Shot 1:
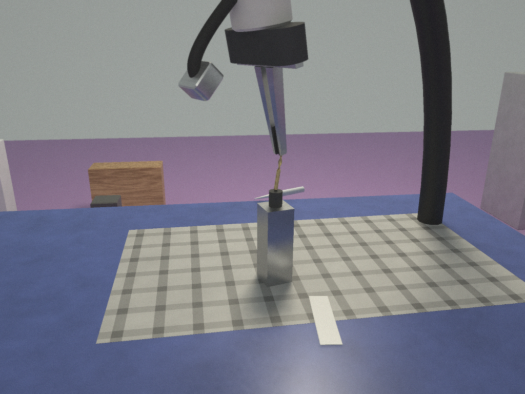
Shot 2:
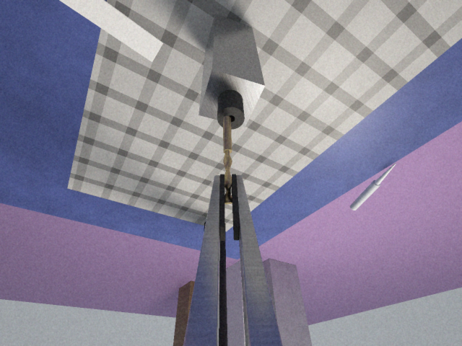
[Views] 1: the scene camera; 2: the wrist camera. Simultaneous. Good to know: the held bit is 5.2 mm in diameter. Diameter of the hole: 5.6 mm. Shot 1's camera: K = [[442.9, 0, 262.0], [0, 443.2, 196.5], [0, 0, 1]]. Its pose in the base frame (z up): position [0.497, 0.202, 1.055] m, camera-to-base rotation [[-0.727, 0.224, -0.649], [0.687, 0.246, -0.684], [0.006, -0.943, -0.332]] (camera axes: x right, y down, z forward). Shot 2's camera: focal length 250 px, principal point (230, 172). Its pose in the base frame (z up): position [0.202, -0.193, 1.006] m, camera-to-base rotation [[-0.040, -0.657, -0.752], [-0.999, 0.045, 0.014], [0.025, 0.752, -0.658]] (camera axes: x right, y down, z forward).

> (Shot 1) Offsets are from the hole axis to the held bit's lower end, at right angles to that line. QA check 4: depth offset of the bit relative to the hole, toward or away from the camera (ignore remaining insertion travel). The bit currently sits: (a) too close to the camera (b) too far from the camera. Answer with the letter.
a
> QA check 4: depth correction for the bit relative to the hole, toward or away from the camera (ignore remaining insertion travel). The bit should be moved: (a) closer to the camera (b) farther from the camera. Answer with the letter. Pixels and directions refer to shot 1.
b
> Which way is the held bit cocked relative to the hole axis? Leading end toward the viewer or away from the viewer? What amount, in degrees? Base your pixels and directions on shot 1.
toward, 8°
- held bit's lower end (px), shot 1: (275, 189)
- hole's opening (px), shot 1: (275, 190)
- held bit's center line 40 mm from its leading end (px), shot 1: (280, 159)
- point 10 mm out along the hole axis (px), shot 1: (275, 183)
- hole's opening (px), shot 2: (230, 118)
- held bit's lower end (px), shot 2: (226, 118)
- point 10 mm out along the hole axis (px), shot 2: (231, 128)
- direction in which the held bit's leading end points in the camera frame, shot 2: [-0.02, -0.87, 0.50]
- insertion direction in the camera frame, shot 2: [-0.02, -0.75, 0.66]
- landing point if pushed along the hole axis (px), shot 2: (226, 115)
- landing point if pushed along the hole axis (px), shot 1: (275, 191)
